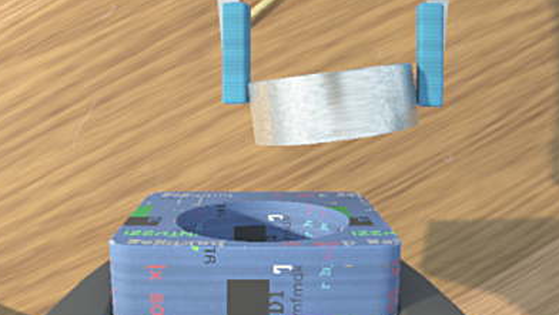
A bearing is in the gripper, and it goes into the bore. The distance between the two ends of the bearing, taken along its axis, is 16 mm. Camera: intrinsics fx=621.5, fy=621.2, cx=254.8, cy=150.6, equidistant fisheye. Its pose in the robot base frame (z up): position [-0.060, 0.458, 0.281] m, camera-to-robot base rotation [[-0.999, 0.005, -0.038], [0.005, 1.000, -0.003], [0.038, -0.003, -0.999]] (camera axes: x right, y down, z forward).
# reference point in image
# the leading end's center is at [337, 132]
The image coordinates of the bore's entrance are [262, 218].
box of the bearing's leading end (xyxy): [256, 120, 418, 145]
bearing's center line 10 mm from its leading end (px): [332, 94]
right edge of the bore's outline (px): [349, 219]
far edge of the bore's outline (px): [267, 200]
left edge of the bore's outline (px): [177, 216]
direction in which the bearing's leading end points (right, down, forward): [0.14, 0.99, 0.10]
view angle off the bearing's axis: 85°
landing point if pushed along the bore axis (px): [335, 209]
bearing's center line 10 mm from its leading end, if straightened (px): [337, 94]
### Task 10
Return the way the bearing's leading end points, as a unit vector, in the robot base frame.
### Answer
[-0.13, 0.99, -0.10]
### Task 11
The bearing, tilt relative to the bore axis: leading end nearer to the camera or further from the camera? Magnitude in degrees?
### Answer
1° nearer
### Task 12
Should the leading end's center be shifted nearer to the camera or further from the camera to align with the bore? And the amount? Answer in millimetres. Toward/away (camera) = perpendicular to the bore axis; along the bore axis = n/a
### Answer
11.5 mm nearer
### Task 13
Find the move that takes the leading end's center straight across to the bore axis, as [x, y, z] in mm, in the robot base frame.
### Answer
[20.4, 1.2, 9.2]
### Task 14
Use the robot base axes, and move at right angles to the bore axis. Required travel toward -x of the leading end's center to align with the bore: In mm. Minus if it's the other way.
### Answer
-20.4
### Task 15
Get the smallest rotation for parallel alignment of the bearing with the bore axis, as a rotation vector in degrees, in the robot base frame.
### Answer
[-2, -1, -8]
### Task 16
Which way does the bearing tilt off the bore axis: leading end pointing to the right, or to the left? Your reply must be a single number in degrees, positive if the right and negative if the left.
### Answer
8
